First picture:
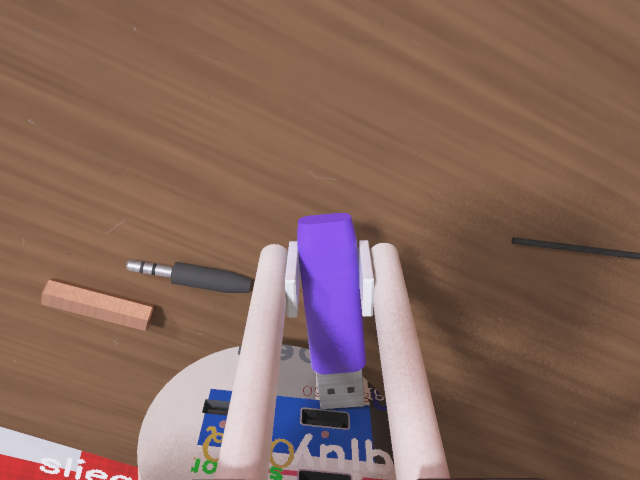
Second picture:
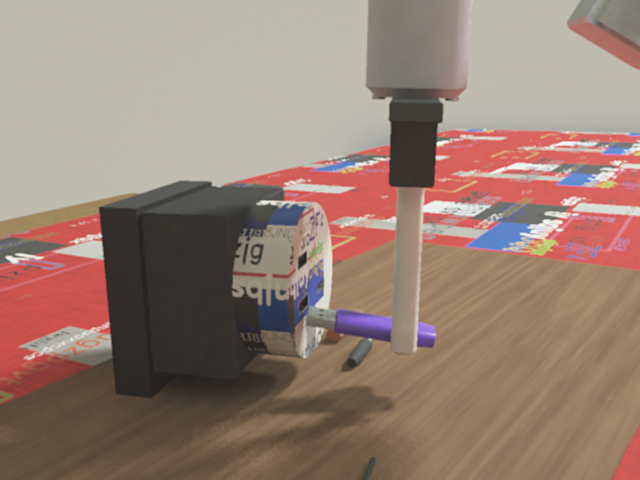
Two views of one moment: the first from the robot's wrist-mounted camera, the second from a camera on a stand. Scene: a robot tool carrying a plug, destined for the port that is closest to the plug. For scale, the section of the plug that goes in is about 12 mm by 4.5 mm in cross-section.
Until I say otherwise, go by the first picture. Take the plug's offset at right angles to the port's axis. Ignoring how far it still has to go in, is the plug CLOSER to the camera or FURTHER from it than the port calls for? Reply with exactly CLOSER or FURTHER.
FURTHER
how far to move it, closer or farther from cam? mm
closer, 4.2 mm
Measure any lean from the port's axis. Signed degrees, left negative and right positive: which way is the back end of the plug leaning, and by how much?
-15°
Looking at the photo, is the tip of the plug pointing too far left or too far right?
It's pointing too far right.
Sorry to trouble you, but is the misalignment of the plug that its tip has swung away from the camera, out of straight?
No
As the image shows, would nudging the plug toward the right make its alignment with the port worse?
Yes
